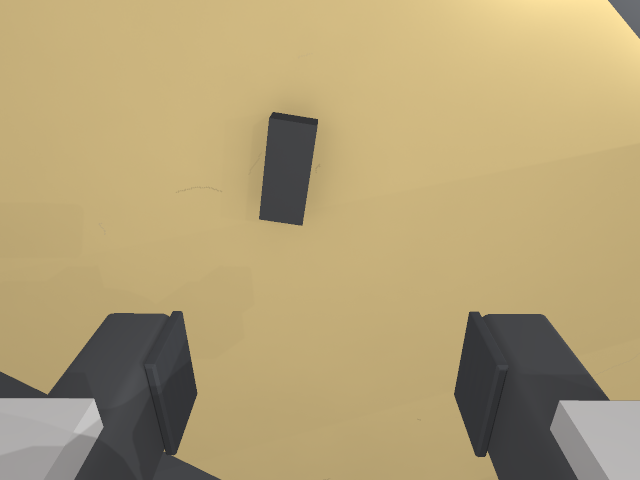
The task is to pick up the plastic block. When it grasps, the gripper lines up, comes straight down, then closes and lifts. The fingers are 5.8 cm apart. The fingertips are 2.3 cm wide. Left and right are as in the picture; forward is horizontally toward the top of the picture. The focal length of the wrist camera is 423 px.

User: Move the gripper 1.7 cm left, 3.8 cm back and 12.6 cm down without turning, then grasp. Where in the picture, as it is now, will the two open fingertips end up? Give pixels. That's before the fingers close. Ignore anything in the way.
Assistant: [236, 245] and [347, 245]

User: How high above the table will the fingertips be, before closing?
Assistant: 0.4 cm

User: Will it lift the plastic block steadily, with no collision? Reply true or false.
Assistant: false

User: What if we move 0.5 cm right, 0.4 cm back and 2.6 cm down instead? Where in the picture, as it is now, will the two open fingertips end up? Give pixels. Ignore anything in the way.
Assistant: [235, 300] and [447, 301]
